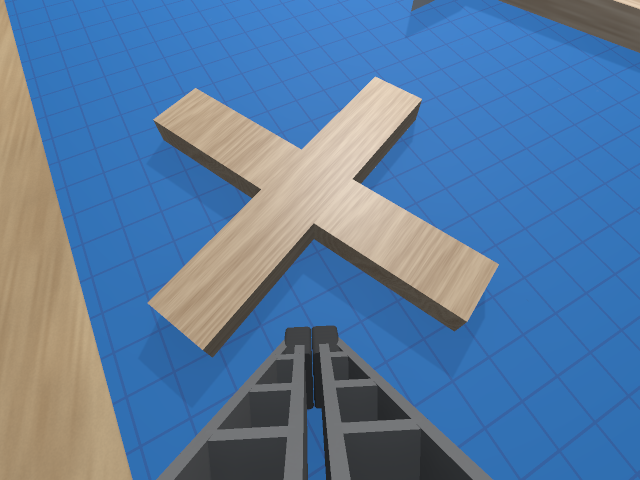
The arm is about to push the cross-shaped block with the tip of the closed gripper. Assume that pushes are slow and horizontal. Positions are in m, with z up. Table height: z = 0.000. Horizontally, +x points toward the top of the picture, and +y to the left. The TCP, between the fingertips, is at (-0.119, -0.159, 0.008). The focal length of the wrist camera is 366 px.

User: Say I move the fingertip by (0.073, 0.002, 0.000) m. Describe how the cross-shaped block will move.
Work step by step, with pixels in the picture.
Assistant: The push goes from (312, 351) to (308, 189).
In the picture, it goes mostly up.
The center of mass is at (307, 193).
The push's line passes through the center of mass.
Pushing up, through the center of mass, slides it with almost no turn.
Answer: It slides along with almost no turn.
